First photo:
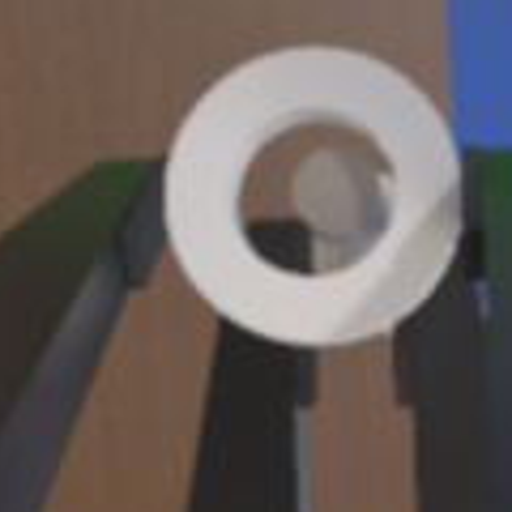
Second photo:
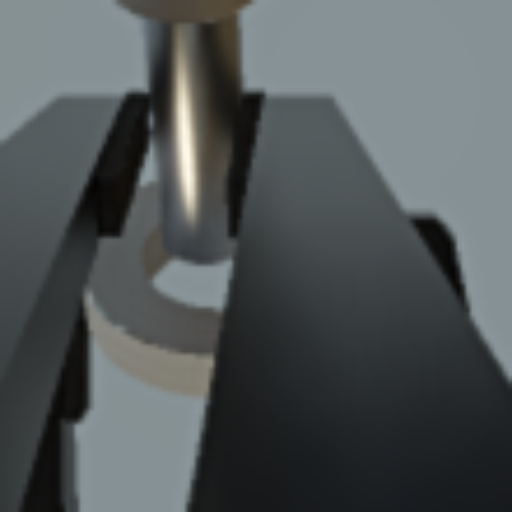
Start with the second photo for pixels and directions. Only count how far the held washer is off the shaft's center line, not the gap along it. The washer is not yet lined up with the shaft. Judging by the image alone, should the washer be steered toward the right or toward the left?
Toward the left

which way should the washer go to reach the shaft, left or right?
left

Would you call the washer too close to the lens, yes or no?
Yes
